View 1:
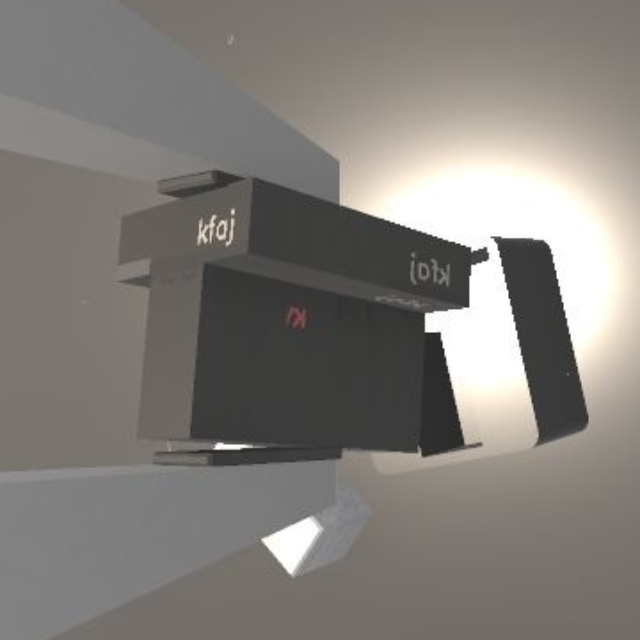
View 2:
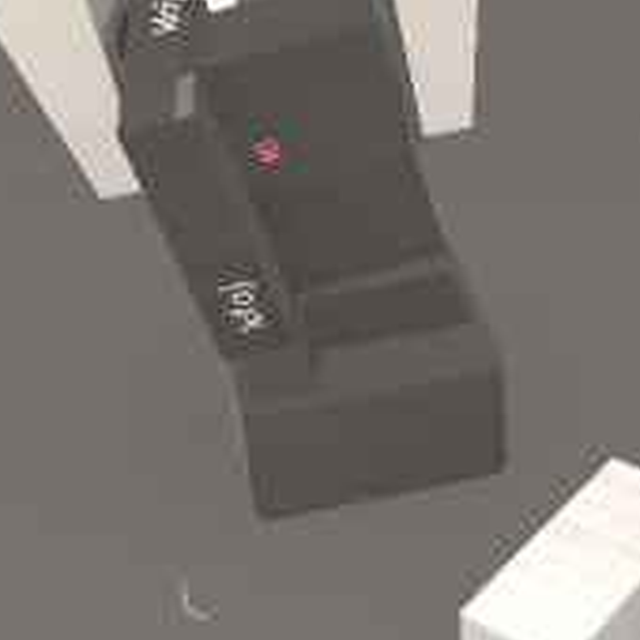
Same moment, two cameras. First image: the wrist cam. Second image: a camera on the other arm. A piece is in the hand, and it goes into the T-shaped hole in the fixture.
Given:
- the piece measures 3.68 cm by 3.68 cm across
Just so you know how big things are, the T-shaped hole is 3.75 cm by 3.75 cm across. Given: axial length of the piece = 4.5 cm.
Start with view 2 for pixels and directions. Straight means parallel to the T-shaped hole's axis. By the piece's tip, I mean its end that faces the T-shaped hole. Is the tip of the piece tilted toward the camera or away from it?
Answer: away

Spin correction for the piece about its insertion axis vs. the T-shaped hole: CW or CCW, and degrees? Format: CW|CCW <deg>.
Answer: CCW 8

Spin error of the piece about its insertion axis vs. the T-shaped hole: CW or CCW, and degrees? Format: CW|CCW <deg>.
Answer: CW 8

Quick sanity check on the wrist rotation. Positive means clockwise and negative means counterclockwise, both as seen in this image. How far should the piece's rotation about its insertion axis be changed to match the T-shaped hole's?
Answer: -8°

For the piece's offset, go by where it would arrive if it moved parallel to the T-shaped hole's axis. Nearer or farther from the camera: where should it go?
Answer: nearer

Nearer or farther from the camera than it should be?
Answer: farther

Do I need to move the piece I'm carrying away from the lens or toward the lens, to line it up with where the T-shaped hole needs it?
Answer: I need to move it toward the lens.

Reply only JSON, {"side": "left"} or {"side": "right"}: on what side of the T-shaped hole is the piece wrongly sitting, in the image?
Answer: {"side": "left"}

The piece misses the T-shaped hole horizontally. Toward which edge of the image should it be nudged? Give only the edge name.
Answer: right

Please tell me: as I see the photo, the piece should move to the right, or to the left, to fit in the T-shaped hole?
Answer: To the right

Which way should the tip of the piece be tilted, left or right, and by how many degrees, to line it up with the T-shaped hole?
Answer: Left, 13 degrees
